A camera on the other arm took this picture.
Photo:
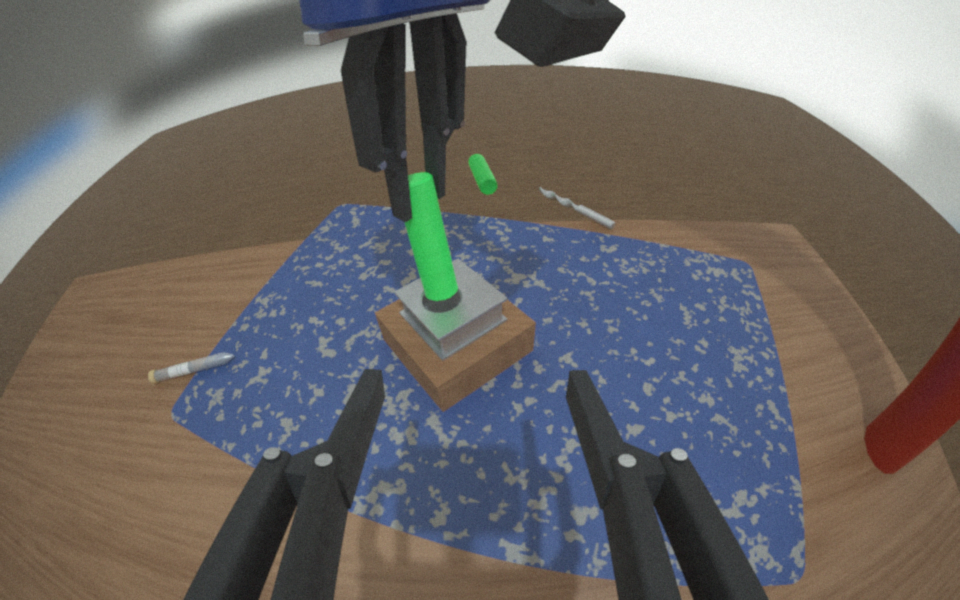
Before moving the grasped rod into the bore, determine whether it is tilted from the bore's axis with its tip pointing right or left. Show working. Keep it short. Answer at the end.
Tip at (441, 292)
50 mm back along its center line: (425, 230)
If it were straight, that would be at (433, 235)
The difference has a component of 7.2 px left
At about 1.53 px/mm, that's 7.2 / 1.53 = 4.7 mm
Its back end leans asin(4.7 / 50) = 5° that way, so its tip points right
=> Right
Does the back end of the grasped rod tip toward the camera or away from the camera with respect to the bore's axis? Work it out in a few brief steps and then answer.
If it were straight, the grasped rod would be seen about 47° from end-on
It's seen about 58° from end-on
Its back end leans 58 - 47 = 11° away from the camera, so its tip points toward the camera
=> Away
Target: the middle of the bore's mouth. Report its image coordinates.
(440, 297)
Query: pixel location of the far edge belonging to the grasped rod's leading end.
(441, 284)
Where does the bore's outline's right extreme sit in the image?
(460, 294)
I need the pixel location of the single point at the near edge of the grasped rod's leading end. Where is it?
(442, 300)
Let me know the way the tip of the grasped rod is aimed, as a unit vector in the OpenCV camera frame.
[0.16, 0.80, 0.58]
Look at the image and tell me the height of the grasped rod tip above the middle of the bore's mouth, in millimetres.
4.2 mm
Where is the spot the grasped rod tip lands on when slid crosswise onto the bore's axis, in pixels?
(440, 293)
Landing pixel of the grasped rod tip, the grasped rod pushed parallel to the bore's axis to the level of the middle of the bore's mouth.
(442, 296)
